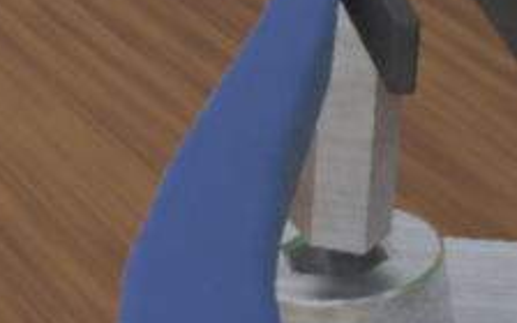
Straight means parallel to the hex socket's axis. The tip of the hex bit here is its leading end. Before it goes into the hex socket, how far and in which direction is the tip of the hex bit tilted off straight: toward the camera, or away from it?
5° away from the camera

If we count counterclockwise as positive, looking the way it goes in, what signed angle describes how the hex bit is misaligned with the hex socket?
12°

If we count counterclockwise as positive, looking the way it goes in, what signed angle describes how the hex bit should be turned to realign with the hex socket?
-12°

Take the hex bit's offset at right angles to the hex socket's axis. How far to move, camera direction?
1.6 mm away from the camera.

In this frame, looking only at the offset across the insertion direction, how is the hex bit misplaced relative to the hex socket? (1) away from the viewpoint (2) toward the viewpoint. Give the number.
2

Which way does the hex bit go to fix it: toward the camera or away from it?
Away from the camera, 1.6 mm.

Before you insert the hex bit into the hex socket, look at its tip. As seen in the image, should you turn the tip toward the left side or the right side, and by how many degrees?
The right side, 11 degrees

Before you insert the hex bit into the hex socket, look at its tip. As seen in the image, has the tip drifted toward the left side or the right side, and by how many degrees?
The left side, 11 degrees
